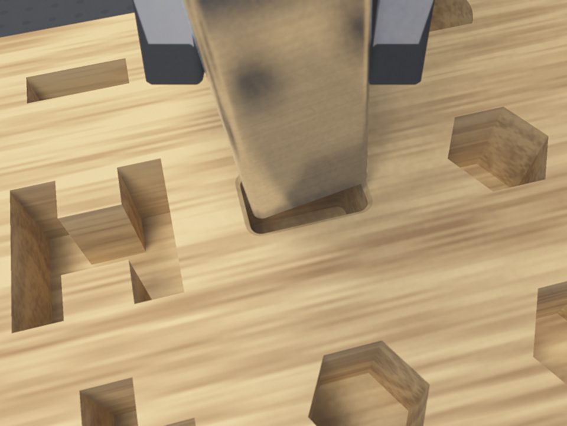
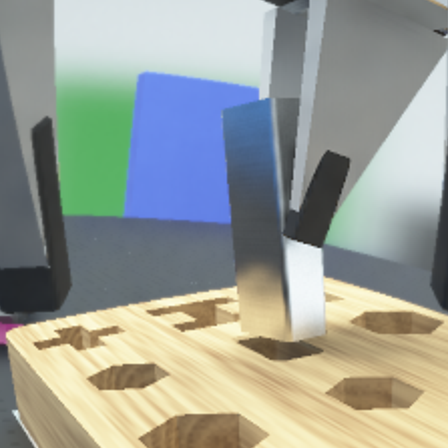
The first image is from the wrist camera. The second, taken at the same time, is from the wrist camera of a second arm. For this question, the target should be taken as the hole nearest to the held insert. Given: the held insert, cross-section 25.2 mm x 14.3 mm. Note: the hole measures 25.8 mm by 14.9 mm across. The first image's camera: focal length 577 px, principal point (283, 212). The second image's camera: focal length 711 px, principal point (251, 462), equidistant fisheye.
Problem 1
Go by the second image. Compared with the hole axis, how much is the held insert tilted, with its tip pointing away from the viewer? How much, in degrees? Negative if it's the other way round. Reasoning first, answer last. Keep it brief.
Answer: If it were straight, the held insert would be seen about 74° from end-on
It's seen about 78° from end-on
Its back end leans 78 - 74 = 4° away from the viewer, so its tip points toward the viewer
Answer: -4

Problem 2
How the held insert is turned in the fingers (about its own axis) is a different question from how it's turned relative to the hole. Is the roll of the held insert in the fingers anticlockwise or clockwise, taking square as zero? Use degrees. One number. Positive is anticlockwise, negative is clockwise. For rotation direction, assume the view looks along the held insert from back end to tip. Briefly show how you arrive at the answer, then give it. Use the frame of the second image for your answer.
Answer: Across its tip, its midline runs from (262, 336) to (302, 327)
Square in the fingers, that would run from (258, 335) to (306, 329)
So it's rolled about 19° anticlockwise
Answer: 19

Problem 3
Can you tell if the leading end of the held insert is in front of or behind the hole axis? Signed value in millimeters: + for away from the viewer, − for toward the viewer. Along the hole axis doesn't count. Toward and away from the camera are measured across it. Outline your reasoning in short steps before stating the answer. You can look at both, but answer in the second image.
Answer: The second image: tip at (282, 332), hole at (276, 344)
The first image: tip at (301, 173), hole at (303, 191)
Let g be the gap along the axis, d the offset away from the second image's camera, and s the offset to the right in the second image
s ≈ 2.0 mm
In the second image it looks 3.6 mm out along the axis: 0.95 g + 0.3 d = 3.6
In the first image it looks -0.3 mm across the axis (right is positive): -0.96 d + 0.27 s = -0.3
Solving: g = 3.5 mm, d = 0.9 mm
Answer: 0.9

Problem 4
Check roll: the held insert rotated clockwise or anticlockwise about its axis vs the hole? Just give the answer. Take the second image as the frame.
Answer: anticlockwise

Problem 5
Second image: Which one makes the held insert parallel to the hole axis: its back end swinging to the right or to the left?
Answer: right

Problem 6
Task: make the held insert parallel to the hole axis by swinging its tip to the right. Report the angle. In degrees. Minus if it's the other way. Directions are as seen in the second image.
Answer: -3

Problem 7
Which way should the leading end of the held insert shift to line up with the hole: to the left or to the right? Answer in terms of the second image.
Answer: left

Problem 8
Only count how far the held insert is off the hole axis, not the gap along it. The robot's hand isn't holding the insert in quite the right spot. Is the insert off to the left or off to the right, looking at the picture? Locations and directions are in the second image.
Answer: It's off to the right.
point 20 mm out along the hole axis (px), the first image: (304, 133)
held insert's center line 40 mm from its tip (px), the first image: (279, 32)
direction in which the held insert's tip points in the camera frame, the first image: [0.11, 0.47, 0.87]
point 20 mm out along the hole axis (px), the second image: (274, 277)
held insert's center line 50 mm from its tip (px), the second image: (269, 158)
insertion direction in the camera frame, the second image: [0.03, 0.89, 0.45]
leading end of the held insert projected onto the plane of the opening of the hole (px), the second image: (283, 343)
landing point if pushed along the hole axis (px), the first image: (301, 182)

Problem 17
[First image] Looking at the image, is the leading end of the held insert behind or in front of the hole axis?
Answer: behind

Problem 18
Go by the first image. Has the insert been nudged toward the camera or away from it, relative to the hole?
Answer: Away from it
